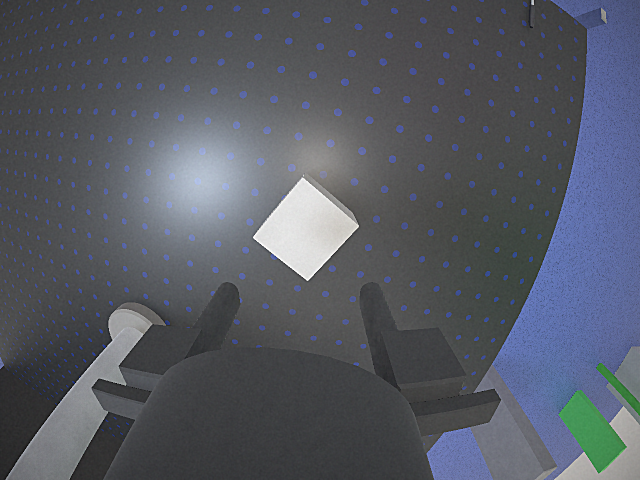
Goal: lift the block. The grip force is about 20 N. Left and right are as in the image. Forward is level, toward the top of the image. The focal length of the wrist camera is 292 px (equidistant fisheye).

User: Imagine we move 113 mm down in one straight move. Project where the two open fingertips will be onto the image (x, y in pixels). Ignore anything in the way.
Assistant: (273, 232) and (342, 232)

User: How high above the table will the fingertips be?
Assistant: 27 mm

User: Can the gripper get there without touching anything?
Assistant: No

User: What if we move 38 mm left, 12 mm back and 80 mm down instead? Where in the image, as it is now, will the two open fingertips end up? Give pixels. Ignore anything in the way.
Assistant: (220, 259) and (294, 259)

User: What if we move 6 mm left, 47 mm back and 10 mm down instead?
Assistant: (243, 355) and (341, 357)

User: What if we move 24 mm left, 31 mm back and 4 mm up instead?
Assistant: (203, 347) and (310, 352)

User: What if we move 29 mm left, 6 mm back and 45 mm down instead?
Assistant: (216, 270) and (305, 271)

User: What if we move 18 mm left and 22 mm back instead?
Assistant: (212, 330) and (321, 333)

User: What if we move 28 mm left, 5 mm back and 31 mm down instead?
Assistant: (210, 277) and (305, 278)

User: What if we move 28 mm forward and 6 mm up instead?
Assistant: (230, 247) and (365, 246)

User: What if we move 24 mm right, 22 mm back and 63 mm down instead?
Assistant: (298, 282) and (380, 281)
